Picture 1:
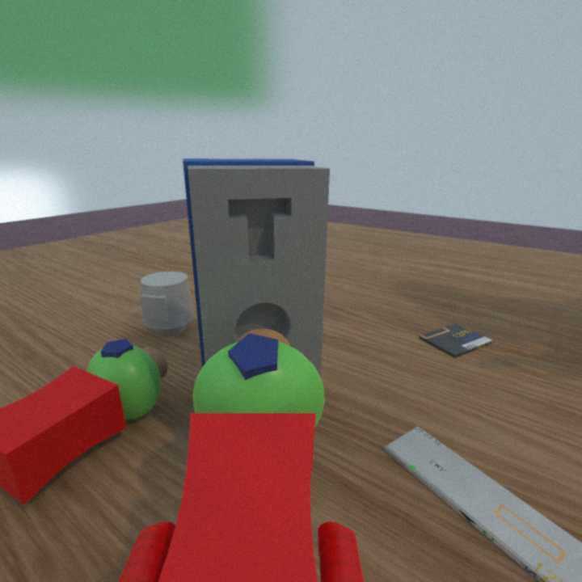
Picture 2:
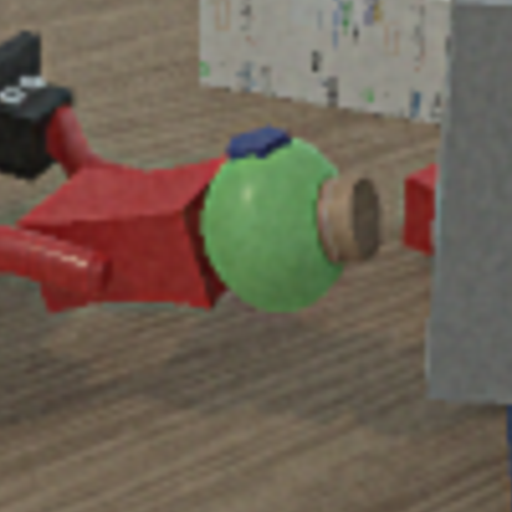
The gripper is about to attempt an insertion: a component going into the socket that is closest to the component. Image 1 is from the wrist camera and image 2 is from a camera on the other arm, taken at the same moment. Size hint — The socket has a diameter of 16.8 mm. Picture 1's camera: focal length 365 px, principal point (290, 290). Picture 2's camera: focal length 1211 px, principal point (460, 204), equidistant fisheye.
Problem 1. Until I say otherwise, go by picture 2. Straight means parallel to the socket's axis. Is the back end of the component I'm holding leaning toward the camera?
No.

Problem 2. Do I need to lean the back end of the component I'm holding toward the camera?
Yes.

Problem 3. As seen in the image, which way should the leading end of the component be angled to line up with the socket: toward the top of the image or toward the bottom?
bottom

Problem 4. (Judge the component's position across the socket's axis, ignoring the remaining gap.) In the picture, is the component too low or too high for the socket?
It's too high in the picture.

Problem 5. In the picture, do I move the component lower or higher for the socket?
Move it lower in the picture.

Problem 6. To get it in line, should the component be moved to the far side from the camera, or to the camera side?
To the camera side, 1.6 mm.

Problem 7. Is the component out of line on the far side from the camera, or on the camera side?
On the far side from the camera, 1.6 mm.
